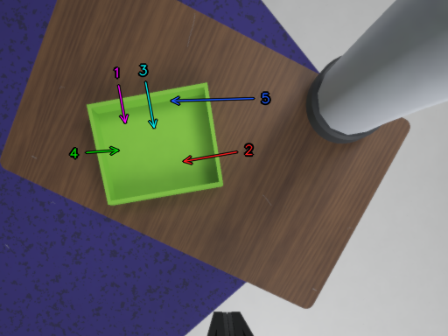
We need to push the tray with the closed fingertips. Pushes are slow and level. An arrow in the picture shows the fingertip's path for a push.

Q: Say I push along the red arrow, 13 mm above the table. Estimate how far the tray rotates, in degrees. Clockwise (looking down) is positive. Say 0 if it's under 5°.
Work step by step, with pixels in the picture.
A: The push goes from (236, 152) to (184, 161).
In the picture, it goes mostly left.
The center of mass is at (158, 148).
The push's line passes below the center of mass.
Pushing left, below the center of mass, turns it clockwise.
Answer: 13
